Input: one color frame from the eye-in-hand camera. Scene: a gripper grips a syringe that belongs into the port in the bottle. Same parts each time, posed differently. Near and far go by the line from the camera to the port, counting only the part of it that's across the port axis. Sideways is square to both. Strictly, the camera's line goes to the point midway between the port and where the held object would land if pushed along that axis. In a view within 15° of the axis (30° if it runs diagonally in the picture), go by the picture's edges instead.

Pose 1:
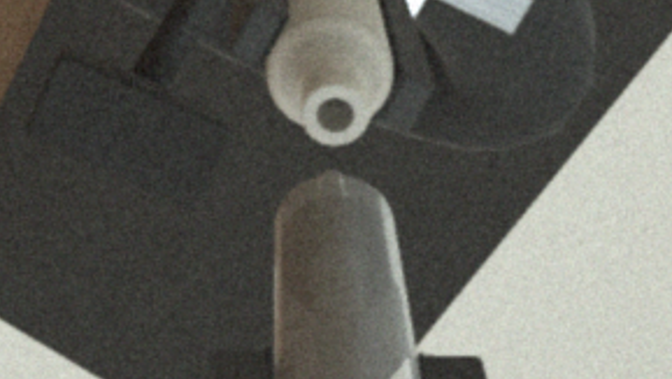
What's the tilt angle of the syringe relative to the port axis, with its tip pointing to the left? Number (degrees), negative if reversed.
-1

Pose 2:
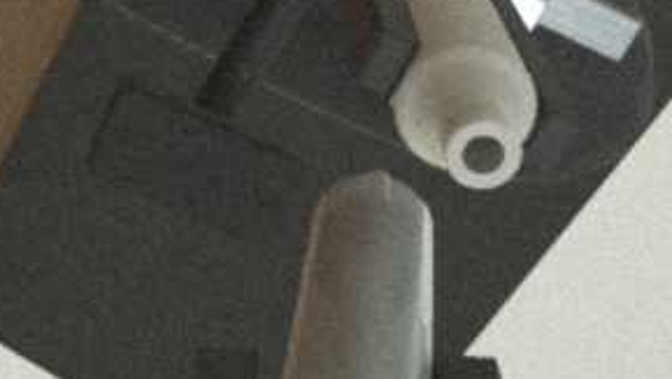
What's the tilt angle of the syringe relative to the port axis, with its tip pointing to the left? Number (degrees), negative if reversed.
-7

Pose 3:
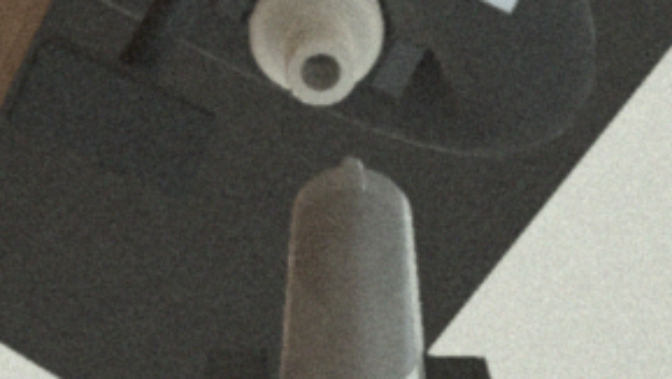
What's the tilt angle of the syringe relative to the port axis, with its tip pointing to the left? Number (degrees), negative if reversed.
-4

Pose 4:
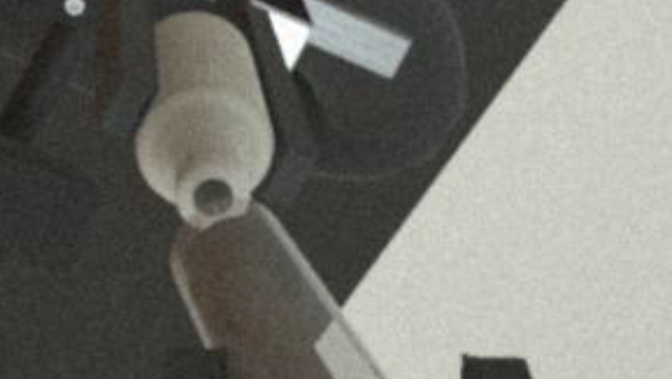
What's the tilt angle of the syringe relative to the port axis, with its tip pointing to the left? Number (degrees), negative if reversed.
9

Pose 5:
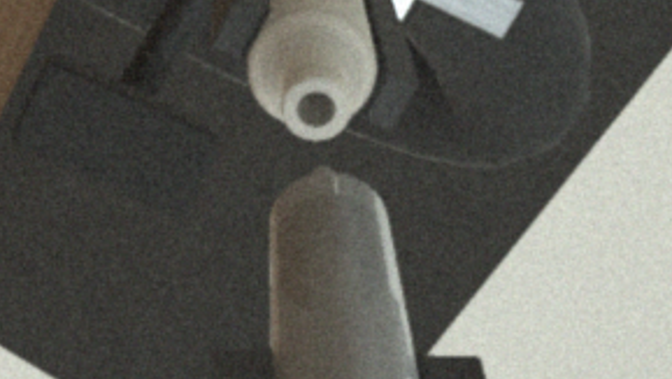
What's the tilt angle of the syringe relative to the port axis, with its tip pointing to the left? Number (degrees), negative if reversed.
0

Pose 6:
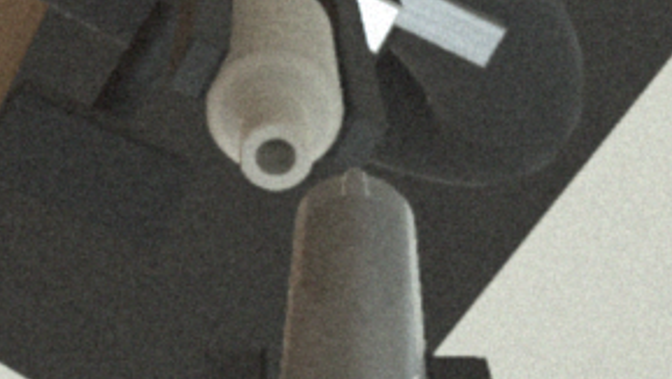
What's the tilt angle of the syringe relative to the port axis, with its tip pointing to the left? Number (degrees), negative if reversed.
-4

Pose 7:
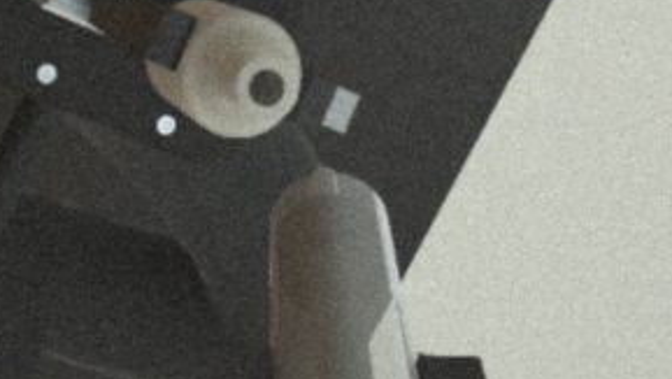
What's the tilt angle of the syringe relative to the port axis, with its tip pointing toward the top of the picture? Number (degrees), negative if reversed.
21

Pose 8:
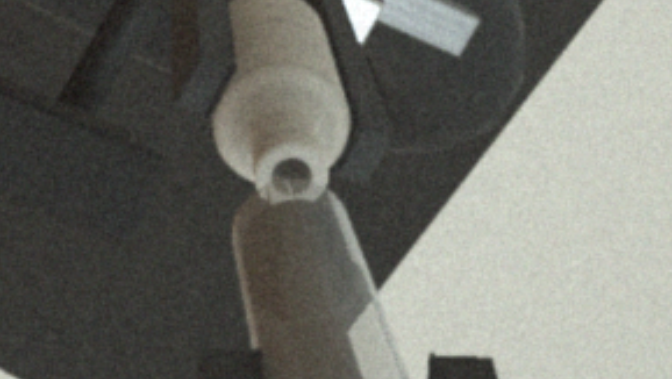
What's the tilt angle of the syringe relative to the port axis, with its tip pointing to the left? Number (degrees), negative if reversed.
3
